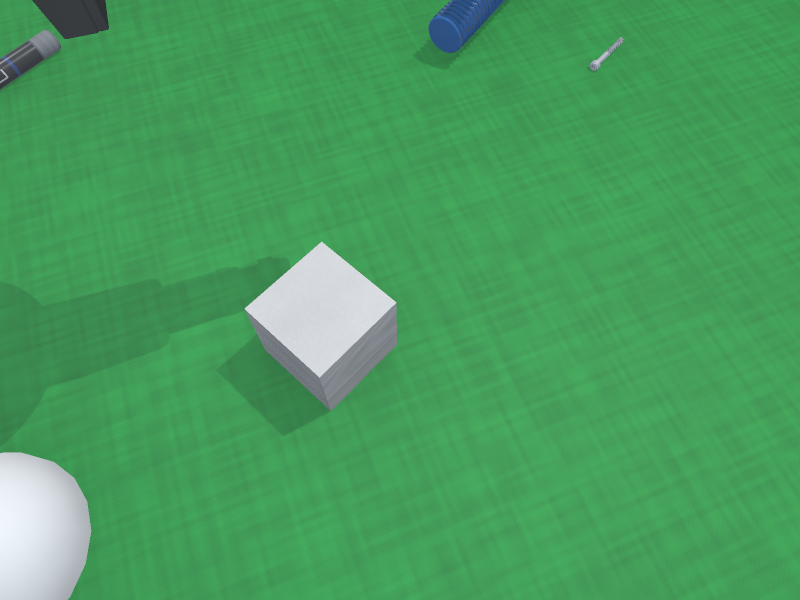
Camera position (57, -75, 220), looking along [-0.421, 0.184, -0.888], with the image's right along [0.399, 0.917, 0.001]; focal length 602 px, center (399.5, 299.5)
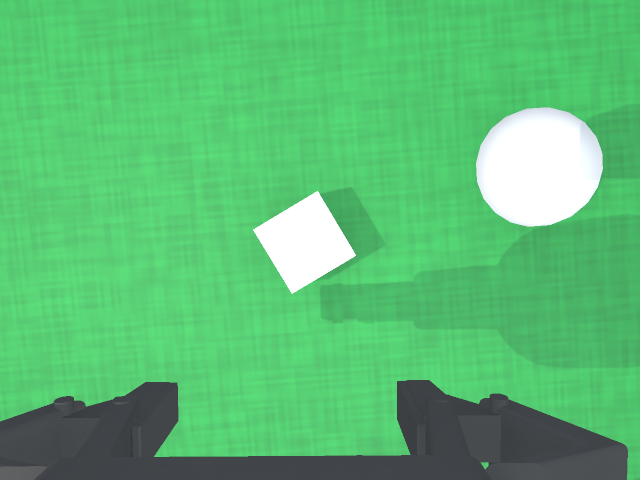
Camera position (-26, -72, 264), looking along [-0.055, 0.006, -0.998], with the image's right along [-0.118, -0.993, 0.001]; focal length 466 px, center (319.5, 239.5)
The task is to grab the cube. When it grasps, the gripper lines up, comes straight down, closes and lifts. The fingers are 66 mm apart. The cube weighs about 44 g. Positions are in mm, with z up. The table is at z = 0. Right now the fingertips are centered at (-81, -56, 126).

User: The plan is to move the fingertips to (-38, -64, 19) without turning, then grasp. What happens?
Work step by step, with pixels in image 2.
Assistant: Open fingertips: (244, 239) and (369, 239)
Their height above the table: 19 mm
Way in: clear.
The fingers overlap it by 17 mm from their tips.
Width at the pads: 48 mm
Once gripped, the pads press on it about 15° from head-on.
Weight: about 44 g
Center of mass: (305, 240), 1 mm horizontally from the middle of where it's gripped
The pads can hold that.
Answer: It's held firmly, and lifts cleanly.
